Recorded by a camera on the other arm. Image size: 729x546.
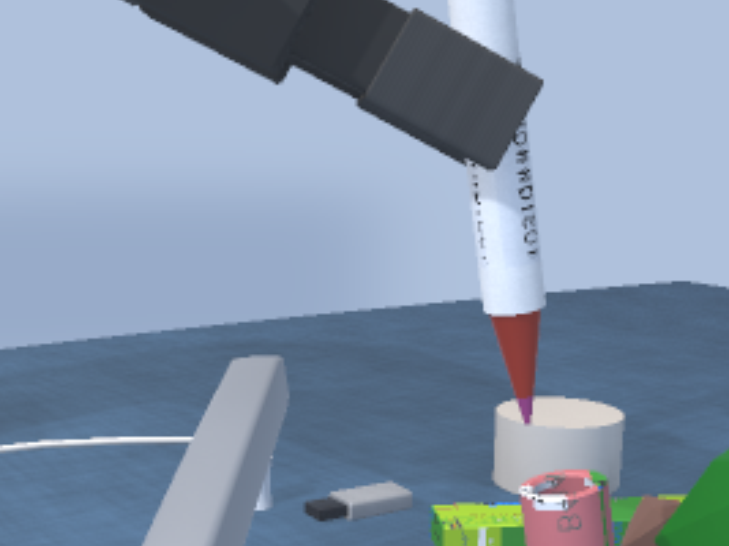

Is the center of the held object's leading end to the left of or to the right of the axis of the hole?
left
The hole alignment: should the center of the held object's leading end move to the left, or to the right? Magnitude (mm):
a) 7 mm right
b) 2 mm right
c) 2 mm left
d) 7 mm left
a
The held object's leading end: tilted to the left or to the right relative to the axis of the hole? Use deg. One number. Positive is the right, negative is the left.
-1
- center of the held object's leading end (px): (527, 423)
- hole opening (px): (563, 483)
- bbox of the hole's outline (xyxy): [532, 473, 594, 494]
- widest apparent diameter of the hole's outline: 62 px
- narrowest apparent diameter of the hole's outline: 20 px
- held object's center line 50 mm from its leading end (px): (505, 225)
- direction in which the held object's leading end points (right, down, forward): [0.10, 0.95, 0.31]
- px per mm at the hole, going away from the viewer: 1.3
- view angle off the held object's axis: 70°
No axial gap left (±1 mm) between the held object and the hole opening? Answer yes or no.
no
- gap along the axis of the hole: 18 mm
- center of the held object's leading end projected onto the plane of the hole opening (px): (536, 490)
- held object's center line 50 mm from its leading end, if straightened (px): (502, 223)
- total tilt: 4°
